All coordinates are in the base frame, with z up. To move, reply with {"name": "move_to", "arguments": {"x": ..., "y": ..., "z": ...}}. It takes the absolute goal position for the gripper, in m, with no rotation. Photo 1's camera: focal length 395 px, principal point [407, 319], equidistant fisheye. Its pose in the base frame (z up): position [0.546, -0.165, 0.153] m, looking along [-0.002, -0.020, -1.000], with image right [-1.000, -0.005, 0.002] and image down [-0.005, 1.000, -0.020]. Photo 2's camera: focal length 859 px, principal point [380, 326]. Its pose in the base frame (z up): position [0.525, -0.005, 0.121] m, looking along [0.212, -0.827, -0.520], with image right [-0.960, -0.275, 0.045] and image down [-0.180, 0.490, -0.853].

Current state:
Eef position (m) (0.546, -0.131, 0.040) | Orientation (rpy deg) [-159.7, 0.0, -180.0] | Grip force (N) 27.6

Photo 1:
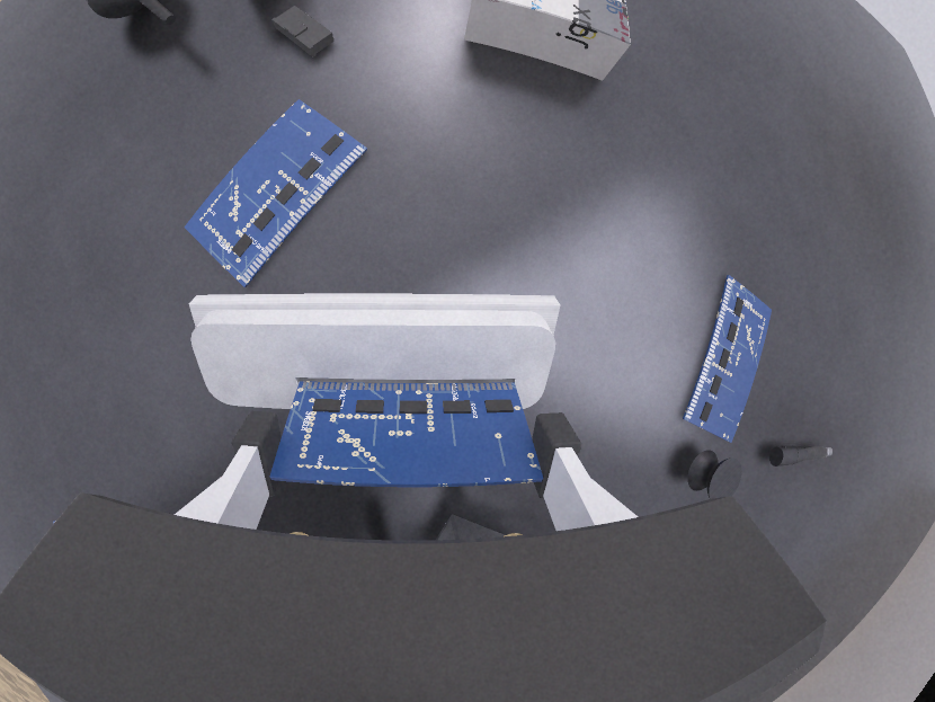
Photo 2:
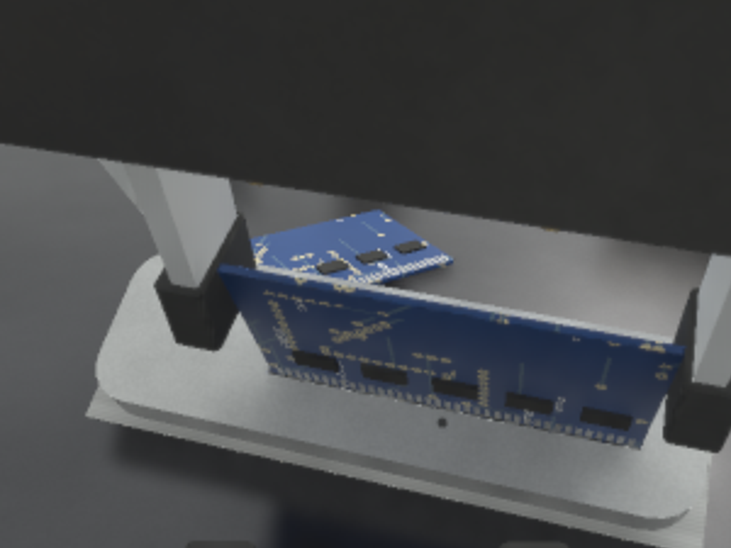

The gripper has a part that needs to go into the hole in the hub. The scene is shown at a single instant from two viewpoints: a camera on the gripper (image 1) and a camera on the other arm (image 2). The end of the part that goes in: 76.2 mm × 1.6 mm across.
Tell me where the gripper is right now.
(0.546, -0.131, 0.040)
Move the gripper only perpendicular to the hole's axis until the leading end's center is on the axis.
{"name": "move_to", "arguments": {"x": 0.546, "y": -0.131, "z": 0.040}}
